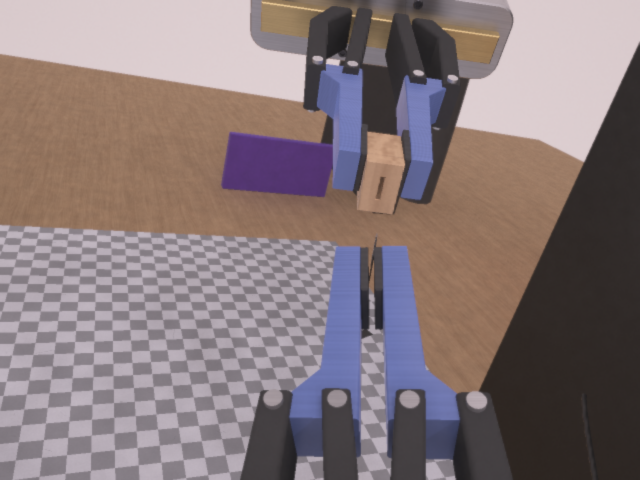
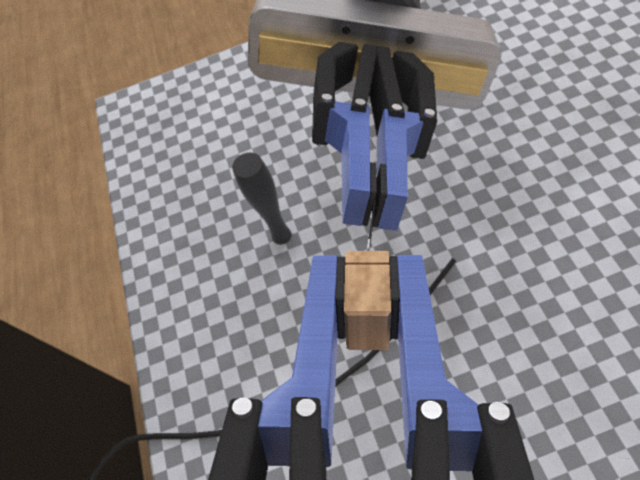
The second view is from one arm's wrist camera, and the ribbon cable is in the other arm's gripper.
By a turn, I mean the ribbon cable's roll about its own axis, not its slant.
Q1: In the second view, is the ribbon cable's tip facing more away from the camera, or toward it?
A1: toward
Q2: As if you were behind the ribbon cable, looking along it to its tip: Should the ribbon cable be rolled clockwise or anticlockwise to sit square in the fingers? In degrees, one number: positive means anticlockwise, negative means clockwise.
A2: 11
